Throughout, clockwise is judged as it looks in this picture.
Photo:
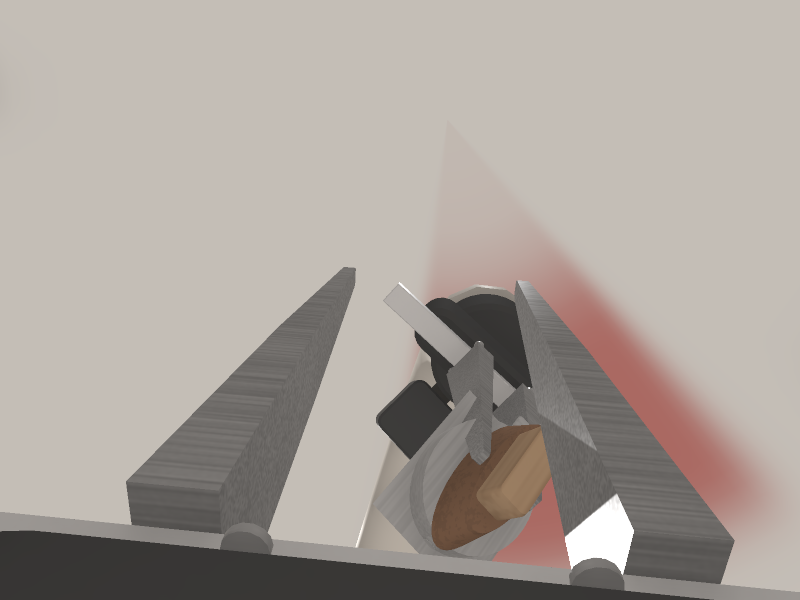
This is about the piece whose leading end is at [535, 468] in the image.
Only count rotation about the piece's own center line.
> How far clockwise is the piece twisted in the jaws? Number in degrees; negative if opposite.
5
